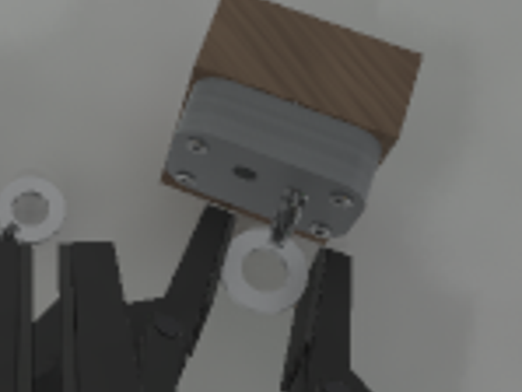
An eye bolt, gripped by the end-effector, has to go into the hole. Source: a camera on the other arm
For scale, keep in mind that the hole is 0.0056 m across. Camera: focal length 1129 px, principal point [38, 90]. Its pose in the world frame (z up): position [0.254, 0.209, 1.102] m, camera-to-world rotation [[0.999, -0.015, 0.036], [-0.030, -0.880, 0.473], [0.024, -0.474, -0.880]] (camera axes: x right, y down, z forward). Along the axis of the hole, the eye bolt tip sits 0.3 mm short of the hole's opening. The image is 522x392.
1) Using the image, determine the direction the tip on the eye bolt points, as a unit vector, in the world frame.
[0.47, 0.88, 0.03]

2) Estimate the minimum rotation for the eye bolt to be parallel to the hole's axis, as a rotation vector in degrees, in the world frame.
[-1, 1, 4]
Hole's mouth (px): [245, 173]
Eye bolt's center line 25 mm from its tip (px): [253, 295]
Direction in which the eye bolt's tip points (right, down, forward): [0.44, -0.80, 0.41]
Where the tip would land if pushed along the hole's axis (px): [296, 192]
